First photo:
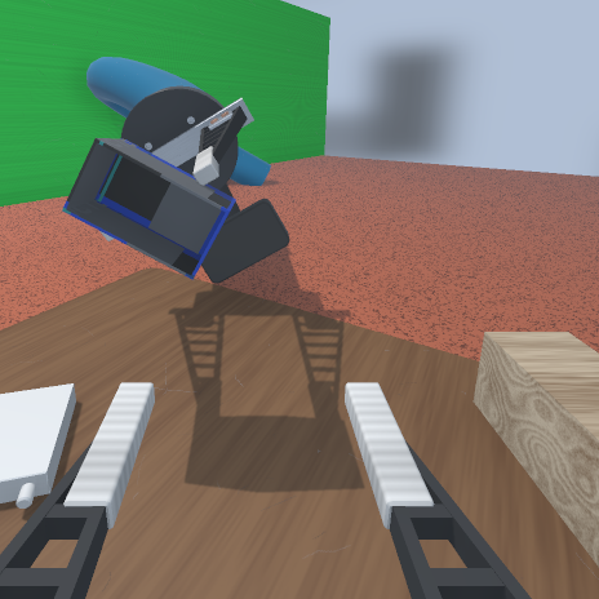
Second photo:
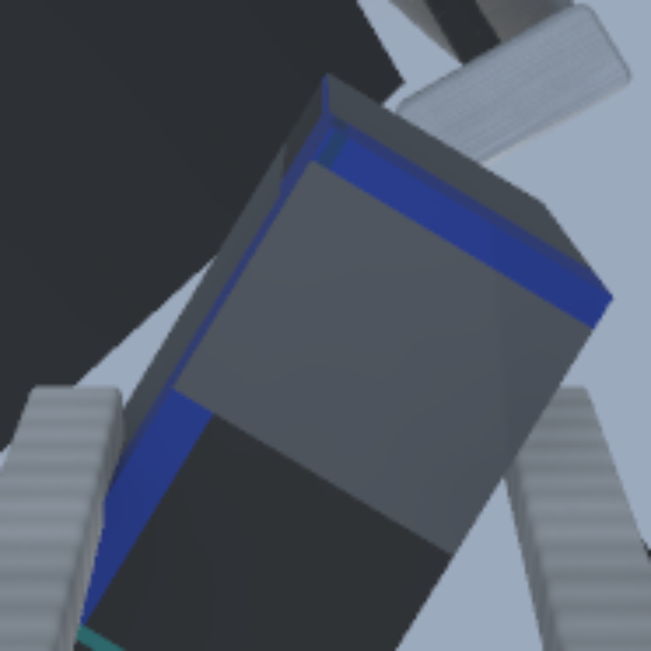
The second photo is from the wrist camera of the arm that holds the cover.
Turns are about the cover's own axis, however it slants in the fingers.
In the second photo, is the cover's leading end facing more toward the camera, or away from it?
Away
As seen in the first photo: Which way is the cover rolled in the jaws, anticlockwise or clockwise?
Anticlockwise
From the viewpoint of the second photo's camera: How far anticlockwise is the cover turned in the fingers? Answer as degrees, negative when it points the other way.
-31
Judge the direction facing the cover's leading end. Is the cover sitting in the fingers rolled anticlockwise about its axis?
Yes
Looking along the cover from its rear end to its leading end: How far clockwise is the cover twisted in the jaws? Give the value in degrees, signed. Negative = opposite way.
31
